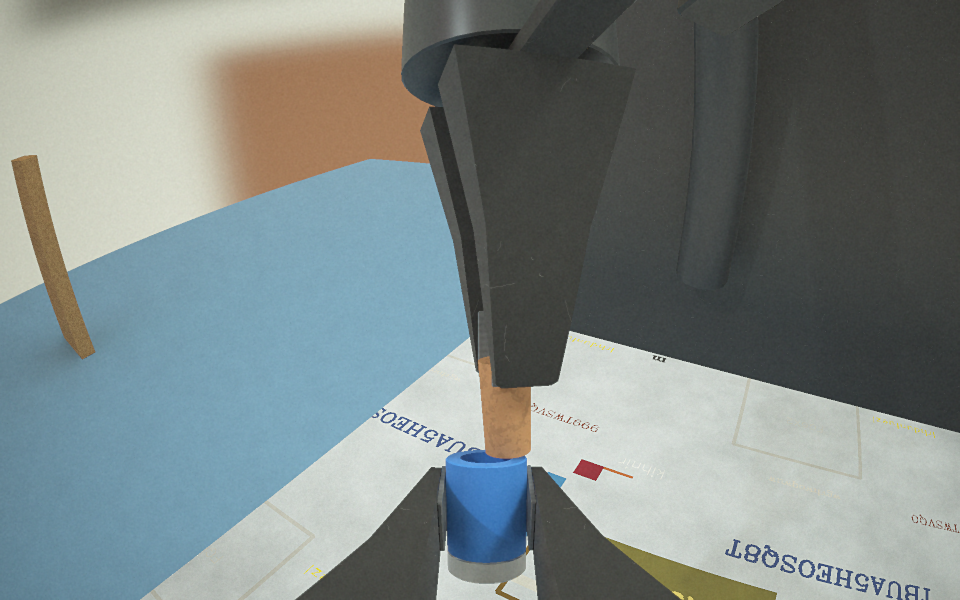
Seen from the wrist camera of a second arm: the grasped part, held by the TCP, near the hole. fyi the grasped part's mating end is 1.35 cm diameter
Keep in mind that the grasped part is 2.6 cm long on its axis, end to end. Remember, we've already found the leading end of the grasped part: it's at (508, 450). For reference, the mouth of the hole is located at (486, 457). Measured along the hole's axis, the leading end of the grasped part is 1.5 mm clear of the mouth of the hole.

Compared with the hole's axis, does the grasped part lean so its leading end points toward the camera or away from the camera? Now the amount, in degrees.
Away, 9.0°

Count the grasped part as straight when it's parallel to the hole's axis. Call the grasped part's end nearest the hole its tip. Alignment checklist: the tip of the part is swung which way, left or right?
right

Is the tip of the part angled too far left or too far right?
Too far right

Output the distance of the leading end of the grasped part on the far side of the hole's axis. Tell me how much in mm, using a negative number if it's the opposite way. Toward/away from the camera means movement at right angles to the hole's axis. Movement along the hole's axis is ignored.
2

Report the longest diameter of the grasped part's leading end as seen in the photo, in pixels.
45 px

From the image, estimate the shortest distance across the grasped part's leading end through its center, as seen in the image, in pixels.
16 px

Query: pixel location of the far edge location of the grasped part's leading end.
(507, 442)

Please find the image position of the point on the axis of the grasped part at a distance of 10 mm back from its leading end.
(506, 416)

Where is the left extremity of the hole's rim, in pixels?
(460, 457)

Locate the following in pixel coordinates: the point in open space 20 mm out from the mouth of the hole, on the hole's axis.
(485, 385)

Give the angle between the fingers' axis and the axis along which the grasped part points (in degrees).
3.8°

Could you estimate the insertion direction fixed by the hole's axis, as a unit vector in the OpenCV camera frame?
[0.01, 1.00, -0.09]

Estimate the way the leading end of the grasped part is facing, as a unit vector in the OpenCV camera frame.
[0.05, 1.00, 0.07]

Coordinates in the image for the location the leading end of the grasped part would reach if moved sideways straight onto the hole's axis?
(486, 452)

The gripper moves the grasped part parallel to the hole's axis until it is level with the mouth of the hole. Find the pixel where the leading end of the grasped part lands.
(508, 455)
